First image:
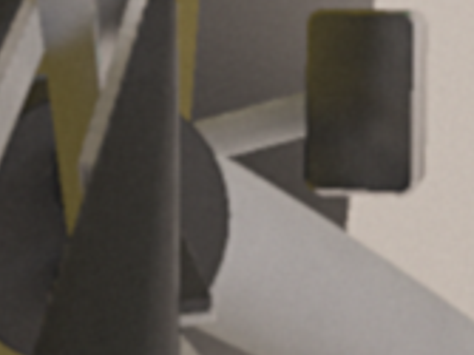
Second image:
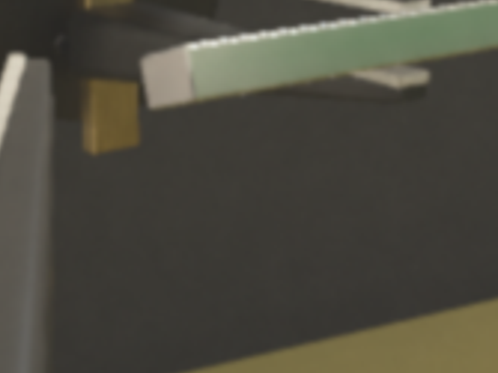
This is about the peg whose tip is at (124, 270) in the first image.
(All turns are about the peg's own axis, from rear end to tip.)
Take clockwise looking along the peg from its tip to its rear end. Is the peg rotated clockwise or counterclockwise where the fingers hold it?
counterclockwise
